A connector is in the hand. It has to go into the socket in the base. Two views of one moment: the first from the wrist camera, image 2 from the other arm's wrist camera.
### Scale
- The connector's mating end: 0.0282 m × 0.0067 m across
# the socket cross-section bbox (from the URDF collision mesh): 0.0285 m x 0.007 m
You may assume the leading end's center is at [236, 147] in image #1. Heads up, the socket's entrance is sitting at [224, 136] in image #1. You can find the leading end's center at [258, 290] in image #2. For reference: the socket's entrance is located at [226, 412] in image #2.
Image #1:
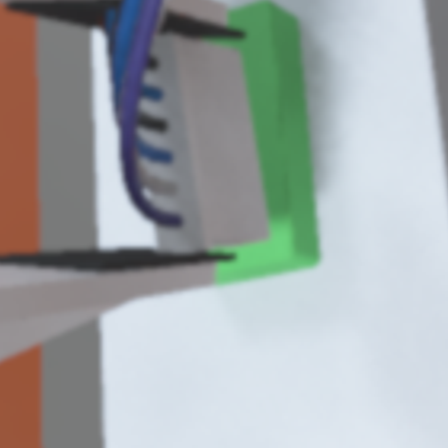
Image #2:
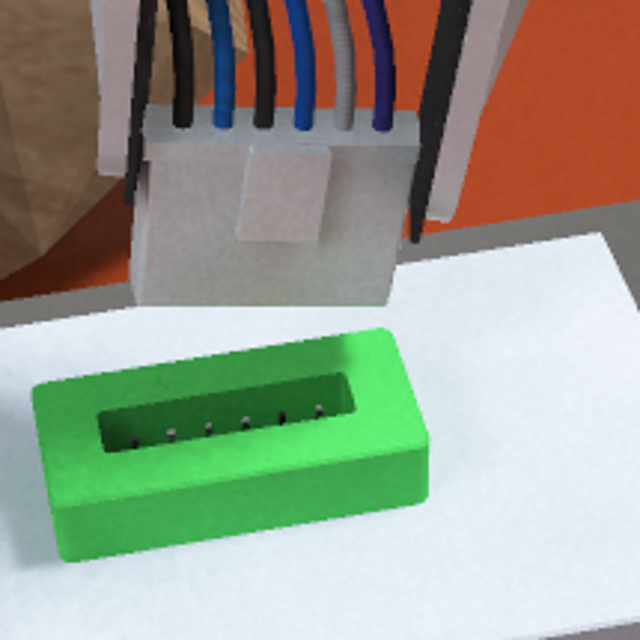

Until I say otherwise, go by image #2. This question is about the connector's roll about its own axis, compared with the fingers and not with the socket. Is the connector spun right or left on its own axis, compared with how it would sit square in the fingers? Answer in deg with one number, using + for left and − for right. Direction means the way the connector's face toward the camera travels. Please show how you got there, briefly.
Across its leading end, its midline runs from [132, 290] to [382, 290]
Square in the fingers, that would run from [131, 273] to [385, 307]
So it's rolled about 13° right
Answer: -13
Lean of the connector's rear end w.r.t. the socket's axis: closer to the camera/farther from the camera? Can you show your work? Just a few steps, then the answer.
If it were straight, the connector would be seen about 52° from end-on
It's seen about 57° from end-on
Its rear end leans 57 - 52 = 5° farther from the camera, so its leading end points closer to the camera
Answer: Farther
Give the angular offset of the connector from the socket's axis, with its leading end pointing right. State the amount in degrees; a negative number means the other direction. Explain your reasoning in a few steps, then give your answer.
Leading end at [258, 290]
10 mm back along its center line: [270, 209]
If it were straight, that would be at [254, 213]
The difference has a component of 16.7 px right
At about 9.45 px/mm, that's 16.7 / 9.45 = 1.8 mm
Its rear end leans asin(1.8 / 10) = 10° that way, so its leading end points left
Answer: -10
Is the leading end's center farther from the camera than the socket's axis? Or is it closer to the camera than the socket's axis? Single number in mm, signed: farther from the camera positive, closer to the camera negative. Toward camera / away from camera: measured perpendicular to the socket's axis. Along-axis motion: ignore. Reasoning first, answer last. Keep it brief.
Image #2: leading end at [258, 290], socket at [226, 412]
Image #1: leading end at [236, 147], socket at [224, 136]
Let g be the gap along the axis, d the offset away from image #2's camera, and s the offset to the right in image #2
s ≈ 4.6 mm
In image #2 it looks 12.8 mm out along the axis: 0.75 g + 0.66 d - 0.01 s = 12.8
In image #1 it looks -2.1 mm out along the axis: 0.58 g - 0.75 d - 0.32 s = -2.1
Solving: g = 9.8 mm, d = 8.4 mm
Answer: 8.4
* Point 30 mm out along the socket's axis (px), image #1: [105, 88]
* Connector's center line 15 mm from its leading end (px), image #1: [183, 143]
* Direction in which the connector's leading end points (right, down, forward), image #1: [0.44, 0.10, 0.89]
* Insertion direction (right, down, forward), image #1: [0.50, 0.27, 0.82]
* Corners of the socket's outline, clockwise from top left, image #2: [95, 412], [344, 371], [358, 412], [104, 454]
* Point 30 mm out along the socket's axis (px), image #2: [207, 180]
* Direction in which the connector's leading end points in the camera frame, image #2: [-0.12, 0.65, 0.75]
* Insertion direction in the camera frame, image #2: [0.06, 0.60, 0.80]
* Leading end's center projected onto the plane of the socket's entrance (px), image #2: [262, 359]
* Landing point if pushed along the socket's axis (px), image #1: [270, 160]
